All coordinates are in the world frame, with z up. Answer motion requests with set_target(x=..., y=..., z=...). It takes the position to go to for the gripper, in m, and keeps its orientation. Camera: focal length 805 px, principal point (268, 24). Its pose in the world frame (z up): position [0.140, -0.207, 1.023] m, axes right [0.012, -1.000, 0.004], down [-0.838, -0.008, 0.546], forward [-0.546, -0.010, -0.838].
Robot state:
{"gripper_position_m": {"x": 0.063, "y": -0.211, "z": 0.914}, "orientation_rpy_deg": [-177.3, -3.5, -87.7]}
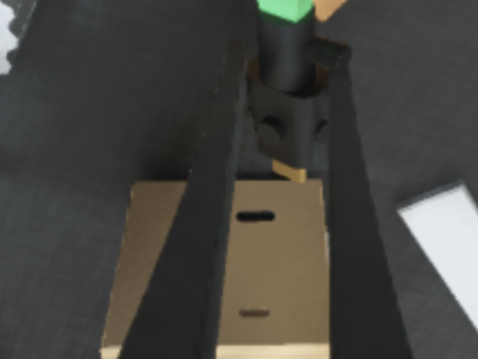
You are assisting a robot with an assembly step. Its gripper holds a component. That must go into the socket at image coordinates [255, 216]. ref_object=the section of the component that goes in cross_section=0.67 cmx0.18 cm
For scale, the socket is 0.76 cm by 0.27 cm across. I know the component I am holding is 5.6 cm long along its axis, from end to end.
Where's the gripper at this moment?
{"x": 0.063, "y": -0.211, "z": 0.914}

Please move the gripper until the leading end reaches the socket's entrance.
set_target(x=0.046, y=-0.205, z=0.908)
